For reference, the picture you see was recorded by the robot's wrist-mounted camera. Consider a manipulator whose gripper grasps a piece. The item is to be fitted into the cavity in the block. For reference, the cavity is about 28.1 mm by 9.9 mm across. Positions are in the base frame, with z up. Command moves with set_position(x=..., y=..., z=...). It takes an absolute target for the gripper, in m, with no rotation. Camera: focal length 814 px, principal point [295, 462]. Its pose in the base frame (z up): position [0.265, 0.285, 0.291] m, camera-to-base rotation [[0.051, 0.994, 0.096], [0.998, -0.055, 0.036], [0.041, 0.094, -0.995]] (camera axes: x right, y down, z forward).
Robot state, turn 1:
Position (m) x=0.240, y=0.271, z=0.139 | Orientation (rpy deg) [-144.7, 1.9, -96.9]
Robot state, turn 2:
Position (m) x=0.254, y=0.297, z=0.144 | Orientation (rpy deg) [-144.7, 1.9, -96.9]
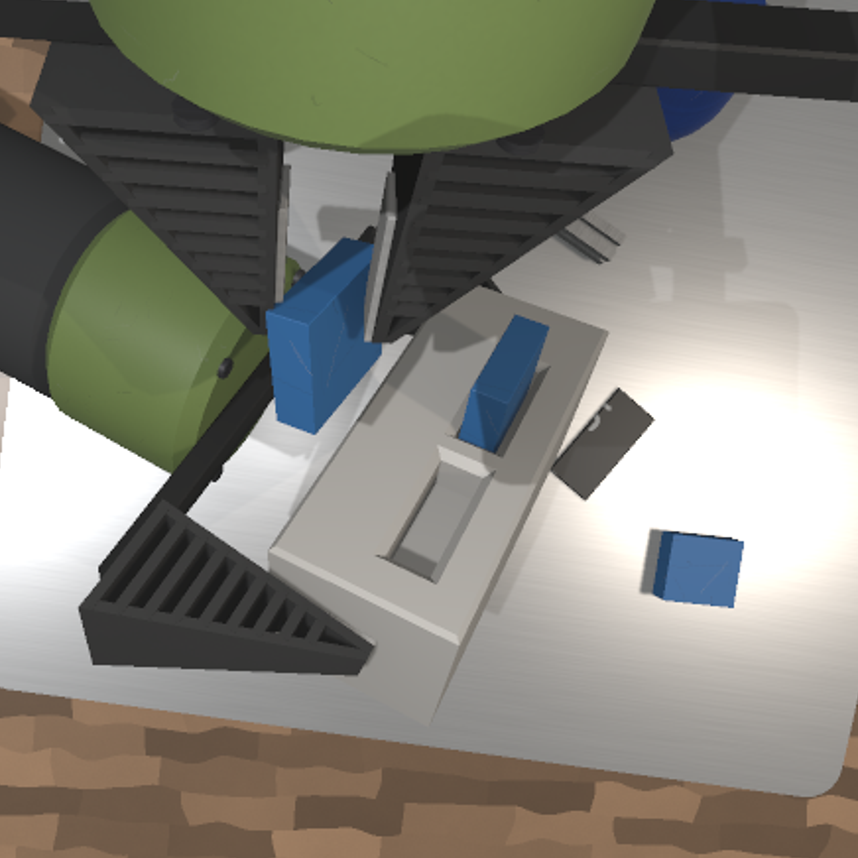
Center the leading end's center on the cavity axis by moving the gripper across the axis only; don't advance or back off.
set_position(x=0.264, y=0.319, z=0.153)

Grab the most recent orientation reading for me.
[-144.7, 1.9, -96.9]
